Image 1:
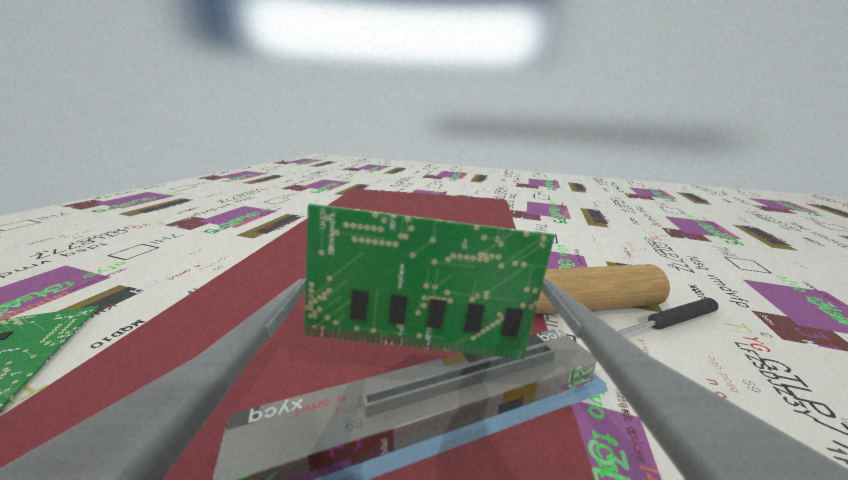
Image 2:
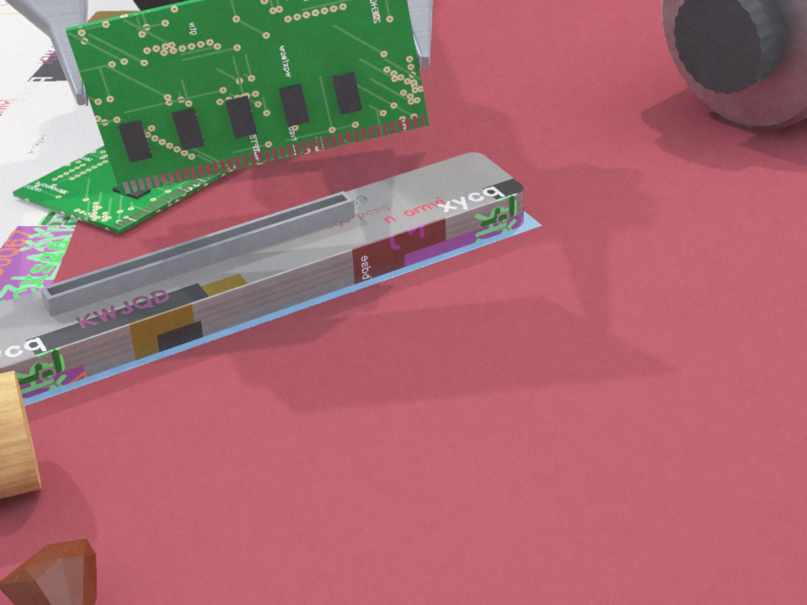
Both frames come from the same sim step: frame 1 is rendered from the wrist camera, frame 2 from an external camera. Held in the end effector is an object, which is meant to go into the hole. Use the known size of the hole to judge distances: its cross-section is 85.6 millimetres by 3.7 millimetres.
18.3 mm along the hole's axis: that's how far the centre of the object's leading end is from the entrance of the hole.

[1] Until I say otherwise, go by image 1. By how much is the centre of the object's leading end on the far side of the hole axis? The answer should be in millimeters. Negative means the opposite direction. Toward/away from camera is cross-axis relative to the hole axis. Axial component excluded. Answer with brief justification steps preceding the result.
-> Image 1: leading end at (415,346), hole at (467,370)
Image 2: leading end at (275,159), hole at (202,242)
Let g be the gap along the axis, d the offset away from image 1's camera, and s the offset to the right in image 1
s ≈ -21.2 mm
In image 1 it looks 6.2 mm out along the axis: 0.75 g + 0.66 d + 0.06 s = 6.2
In image 2 it looks 19.4 mm out along the axis: 0.85 g - 0.53 d + 0.05 s = 19.4
Solving: g = 18.2 mm, d = -9.4 mm
=> -9.4

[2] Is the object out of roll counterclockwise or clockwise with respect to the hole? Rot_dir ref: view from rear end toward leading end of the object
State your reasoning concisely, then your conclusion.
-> Across its leading end, its midline runs from (310,335) to (517,357)
Matched to the hole, that would run from (303,359) to (502,336)
So it's rolled about 21° clockwise
=> clockwise

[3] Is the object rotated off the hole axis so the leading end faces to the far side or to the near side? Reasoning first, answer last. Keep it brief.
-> If it were straight, the object would be seen about 52° from end-on
It's seen about 55° from end-on
Its rear end leans 55 - 52 = 3° to the far side, so its leading end points to the near side
=> near side

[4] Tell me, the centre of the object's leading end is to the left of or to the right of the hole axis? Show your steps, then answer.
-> Leading end at (415,346), hole at (467,370)
Gap along the axis ≈ 18.3 mm
Pushed straight in, it lands at (415,384)
Its miss has a component of 51.5 px left
Scale that way ≈ 2.43 px/mm
Offset = 51.5 / 2.43 = 21.2 mm
=> left

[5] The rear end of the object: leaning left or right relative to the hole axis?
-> right

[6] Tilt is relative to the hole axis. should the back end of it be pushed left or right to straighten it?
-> left
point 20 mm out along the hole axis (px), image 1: (469,330)
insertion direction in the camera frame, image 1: [0.00, 0.95, 0.32]
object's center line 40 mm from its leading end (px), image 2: (241,27)
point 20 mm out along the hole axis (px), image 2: (193,177)
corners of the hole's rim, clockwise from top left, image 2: (46,288), (341,194), (347,200), (51,295)
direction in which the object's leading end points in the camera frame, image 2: [0.16, 0.77, 0.62]
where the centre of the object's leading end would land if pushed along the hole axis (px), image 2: (281,218)

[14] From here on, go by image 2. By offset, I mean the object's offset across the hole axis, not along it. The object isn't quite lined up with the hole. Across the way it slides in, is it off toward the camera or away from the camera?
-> away
